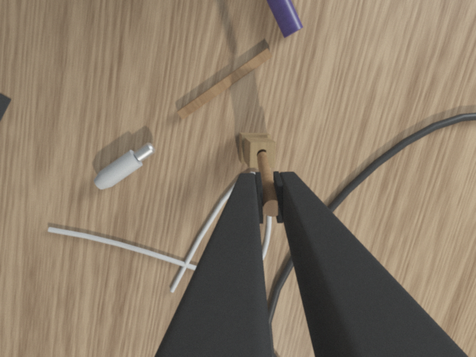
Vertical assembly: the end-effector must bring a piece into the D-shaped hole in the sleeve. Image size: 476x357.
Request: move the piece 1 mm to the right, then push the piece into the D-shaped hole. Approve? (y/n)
No. Swing the piece's tail end 7° to the right and 6° toward the top of the picture, pivoting on its tip. Roll it 4° clockwise, as seen from its tail end. Then make that move, and slide it straight in.

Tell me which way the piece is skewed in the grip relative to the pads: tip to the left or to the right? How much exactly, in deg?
0°

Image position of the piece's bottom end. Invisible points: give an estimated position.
[262, 157]

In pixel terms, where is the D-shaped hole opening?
[262, 155]

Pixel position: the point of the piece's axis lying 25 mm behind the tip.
[265, 169]

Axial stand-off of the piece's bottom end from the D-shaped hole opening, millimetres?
Hard to tell when looking along the axis: roughly 0 to 13 mm. A side view would settle it.

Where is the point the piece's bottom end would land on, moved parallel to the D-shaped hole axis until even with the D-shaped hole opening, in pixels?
[260, 155]

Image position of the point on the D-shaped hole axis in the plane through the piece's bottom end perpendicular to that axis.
[265, 157]
